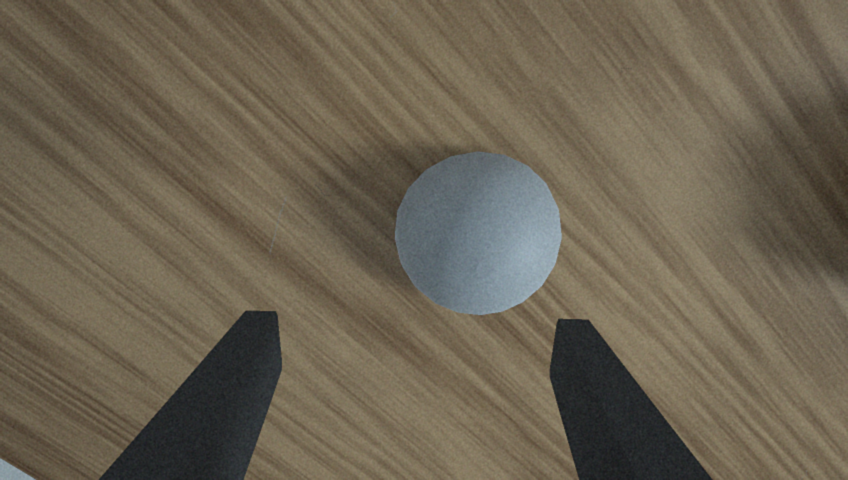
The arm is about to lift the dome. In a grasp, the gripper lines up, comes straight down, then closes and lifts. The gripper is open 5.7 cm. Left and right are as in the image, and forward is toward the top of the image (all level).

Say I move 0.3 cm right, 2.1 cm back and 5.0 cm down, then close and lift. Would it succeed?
No.
